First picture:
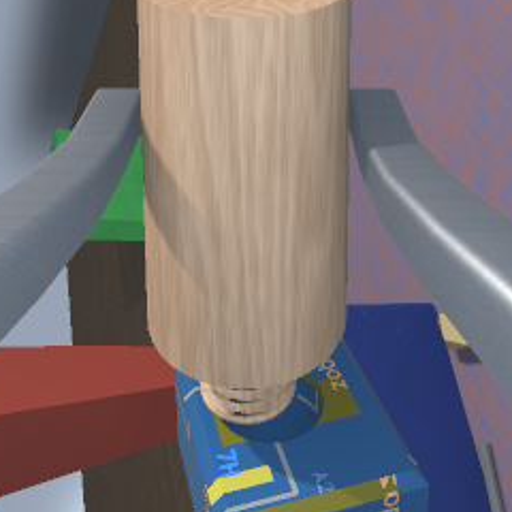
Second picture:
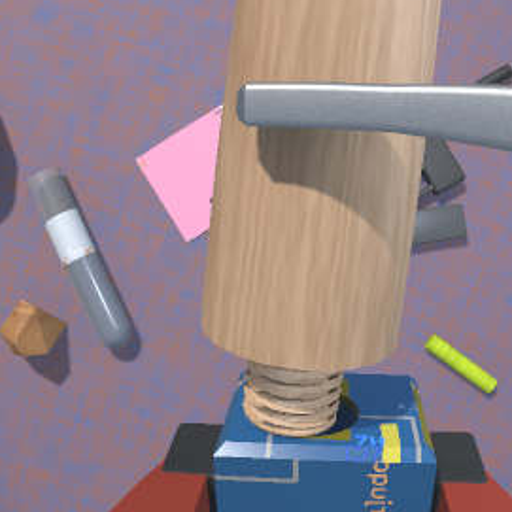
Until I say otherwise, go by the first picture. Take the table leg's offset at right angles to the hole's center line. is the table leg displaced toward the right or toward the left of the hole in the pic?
toward the left
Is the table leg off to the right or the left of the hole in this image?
The left
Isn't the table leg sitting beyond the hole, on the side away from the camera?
Yes
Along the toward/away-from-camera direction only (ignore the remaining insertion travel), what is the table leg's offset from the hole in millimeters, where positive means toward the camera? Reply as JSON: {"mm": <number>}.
{"mm": -2.2}
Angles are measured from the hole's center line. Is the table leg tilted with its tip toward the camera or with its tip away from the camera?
It's tilted 6° with its tip away from the camera.
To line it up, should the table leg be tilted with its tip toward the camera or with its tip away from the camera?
Tilt it 6° with its tip toward the camera.
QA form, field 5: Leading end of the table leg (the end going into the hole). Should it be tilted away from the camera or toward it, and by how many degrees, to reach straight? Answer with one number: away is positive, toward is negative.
-6°
